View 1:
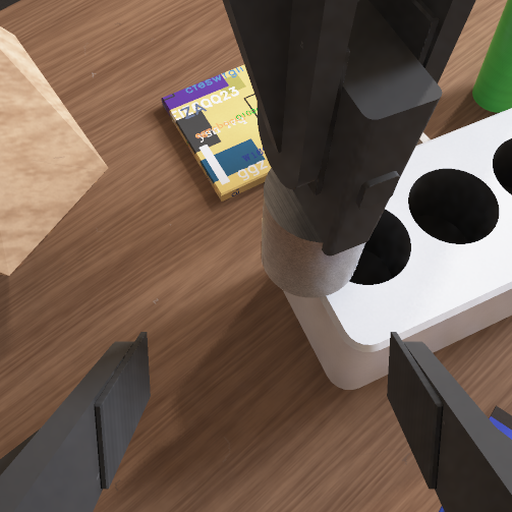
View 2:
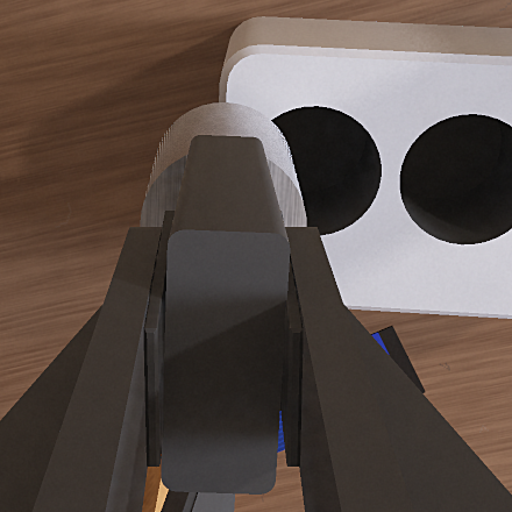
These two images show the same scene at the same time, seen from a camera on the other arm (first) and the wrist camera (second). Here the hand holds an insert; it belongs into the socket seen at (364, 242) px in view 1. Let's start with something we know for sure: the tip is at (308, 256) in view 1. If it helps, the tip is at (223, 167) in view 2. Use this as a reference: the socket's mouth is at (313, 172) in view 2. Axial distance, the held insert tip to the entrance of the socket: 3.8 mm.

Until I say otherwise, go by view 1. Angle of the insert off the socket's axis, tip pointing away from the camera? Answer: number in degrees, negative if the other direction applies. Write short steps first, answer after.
Tip at (308, 256)
50 mm back along its center line: (335, 127)
If it were straight, that would be at (322, 130)
The difference has a component of 5.0 px farther from the camera
At about 4.23 px/mm, that's 5.0 / 4.23 = 1.2 mm
Its back end leans asin(1.2 / 50) = 1° that way, so its tip points closer to the camera
=> -1

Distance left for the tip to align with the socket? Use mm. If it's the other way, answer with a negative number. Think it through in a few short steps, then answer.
Tip at (308, 256), socket at (364, 242)
Gap along the axis ≈ 3.8 mm
Pushed straight in, it lands at (307, 262)
Its miss has a component of 51.2 px left
Scale that way ≈ 3.65 px/mm
Offset = 51.2 / 3.65 = 14.0 mm
=> -14.0

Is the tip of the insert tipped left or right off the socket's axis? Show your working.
Tip at (308, 256)
50 mm back along its center line: (335, 127)
If it were straight, that would be at (322, 130)
The difference has a component of 11.6 px right
At about 5.42 px/mm, that's 11.6 / 5.42 = 2.1 mm
Its back end leans asin(2.1 / 50) = 2° that way, so its tip points left
=> Left

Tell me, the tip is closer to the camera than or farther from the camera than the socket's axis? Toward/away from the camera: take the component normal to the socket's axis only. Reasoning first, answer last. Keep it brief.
View 1: tip at (308, 256), socket at (364, 242)
View 2: tip at (223, 167), socket at (313, 172)
Let g be the gap along the axis, d the offset away from view 1's camera, and s the offset to the right in view 1
s ≈ -14.0 mm
In view 1 it looks -7.5 mm out along the axis: 0.5 g + 0.86 d + 0.08 s = -7.5
In view 2 it looks -3.5 mm out along the axis: 0.31 g - 0.6 d + 0.74 s = -3.5
Solving: g = 3.7 mm, d = -9.5 mm
=> Closer
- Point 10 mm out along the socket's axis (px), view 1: (369, 224)
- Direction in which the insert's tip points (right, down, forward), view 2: [0.00, -0.23, 0.97]
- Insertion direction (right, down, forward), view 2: [0.05, -0.22, 0.97]
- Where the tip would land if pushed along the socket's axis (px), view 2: (224, 161)
